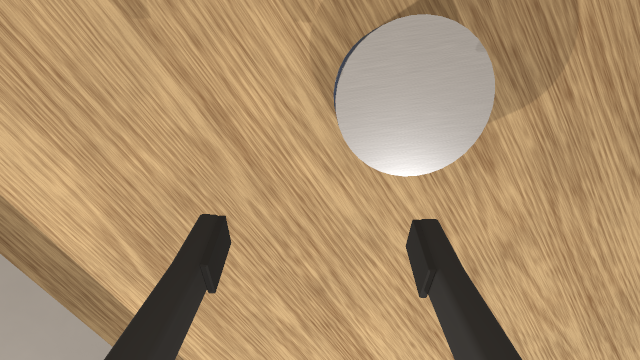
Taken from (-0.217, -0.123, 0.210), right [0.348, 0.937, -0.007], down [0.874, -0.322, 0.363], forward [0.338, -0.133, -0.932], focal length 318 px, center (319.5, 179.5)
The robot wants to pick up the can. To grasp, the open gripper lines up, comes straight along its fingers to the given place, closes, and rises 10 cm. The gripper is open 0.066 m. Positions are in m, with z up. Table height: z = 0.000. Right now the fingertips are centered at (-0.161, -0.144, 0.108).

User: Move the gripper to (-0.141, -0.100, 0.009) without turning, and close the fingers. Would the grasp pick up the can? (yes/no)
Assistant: no

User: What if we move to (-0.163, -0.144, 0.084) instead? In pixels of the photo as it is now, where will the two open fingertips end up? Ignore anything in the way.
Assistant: (242, 198) and (393, 201)

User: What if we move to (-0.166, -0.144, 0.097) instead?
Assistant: (231, 205) and (398, 209)
